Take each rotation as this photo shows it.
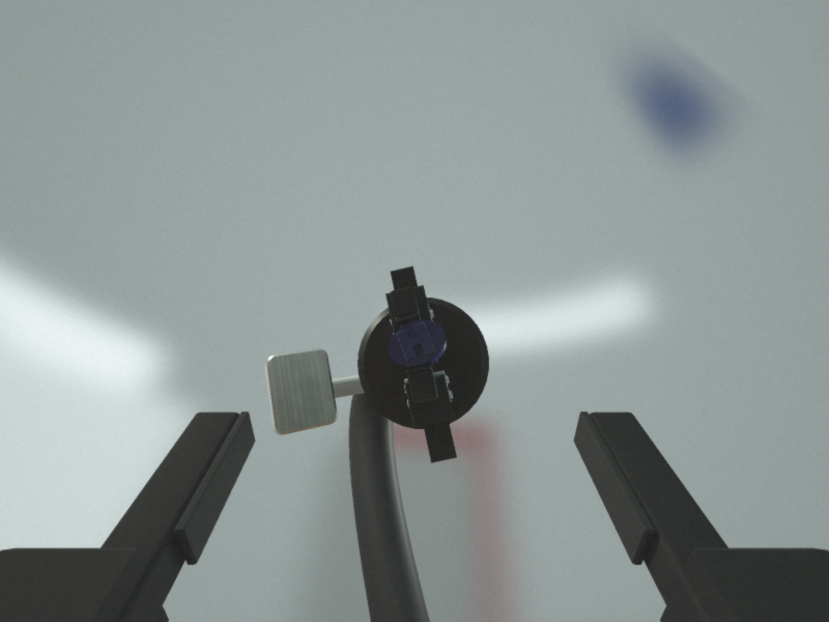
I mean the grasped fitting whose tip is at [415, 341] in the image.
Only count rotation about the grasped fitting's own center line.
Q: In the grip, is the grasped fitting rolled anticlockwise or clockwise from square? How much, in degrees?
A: 10° anticlockwise
